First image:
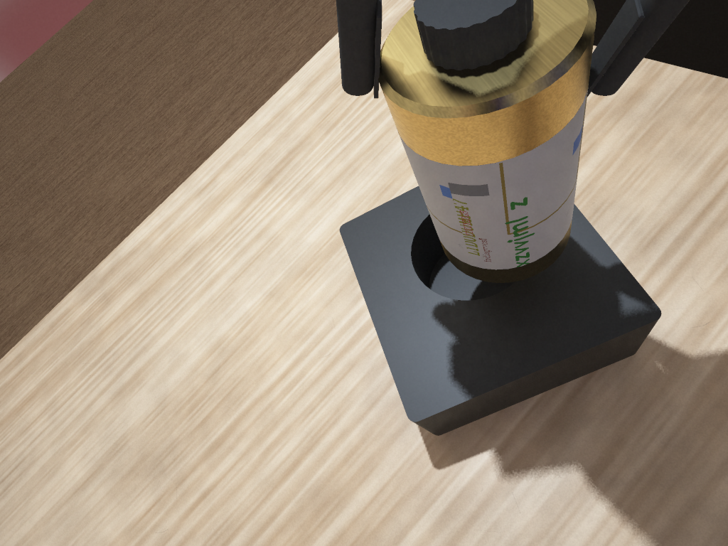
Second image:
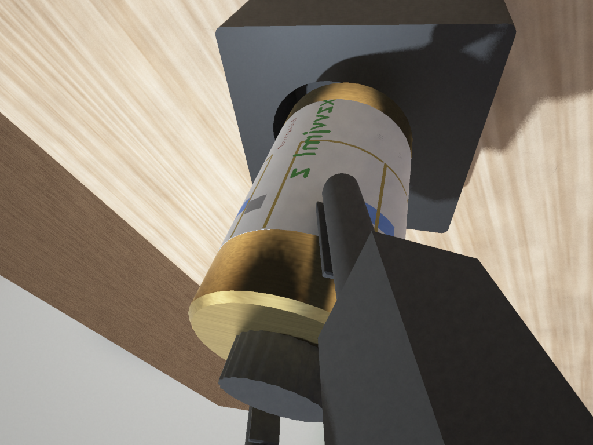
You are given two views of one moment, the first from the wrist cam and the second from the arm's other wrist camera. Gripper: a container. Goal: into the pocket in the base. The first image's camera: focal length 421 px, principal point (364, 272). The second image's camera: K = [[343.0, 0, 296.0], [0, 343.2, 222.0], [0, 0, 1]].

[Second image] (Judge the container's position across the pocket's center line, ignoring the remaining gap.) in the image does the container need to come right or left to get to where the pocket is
left
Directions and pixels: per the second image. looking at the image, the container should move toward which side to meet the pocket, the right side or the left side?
the left side
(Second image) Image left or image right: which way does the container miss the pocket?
Image right
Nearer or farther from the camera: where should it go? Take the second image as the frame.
farther
